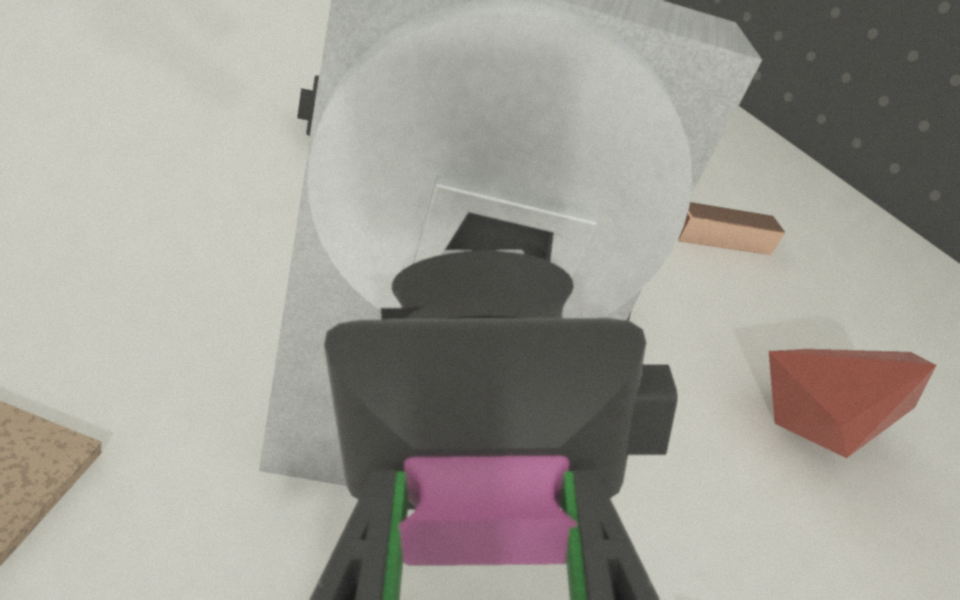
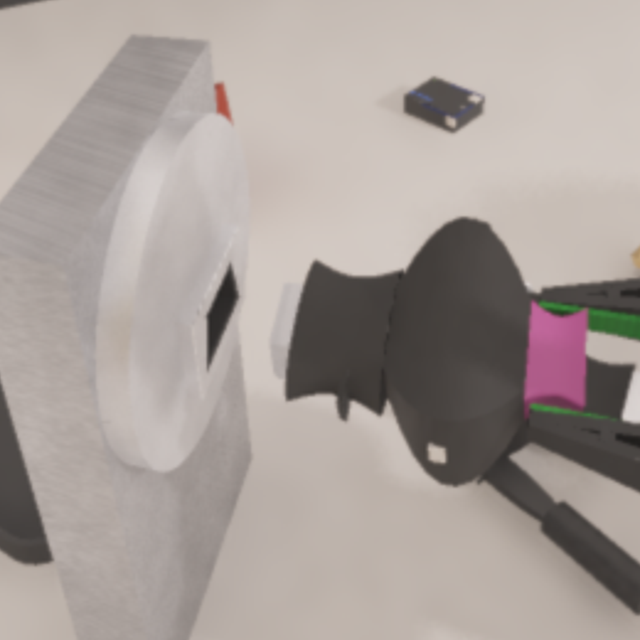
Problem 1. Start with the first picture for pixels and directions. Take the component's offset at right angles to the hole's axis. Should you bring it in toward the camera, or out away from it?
Out away from it
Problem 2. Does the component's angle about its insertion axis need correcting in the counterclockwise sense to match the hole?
No.
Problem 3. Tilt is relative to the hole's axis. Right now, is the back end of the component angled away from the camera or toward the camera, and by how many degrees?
Toward the camera, 2 degrees
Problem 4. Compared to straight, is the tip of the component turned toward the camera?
No
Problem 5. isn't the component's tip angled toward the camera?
no
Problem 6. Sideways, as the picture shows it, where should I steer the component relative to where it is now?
Further right
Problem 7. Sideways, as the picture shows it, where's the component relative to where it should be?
Too far left
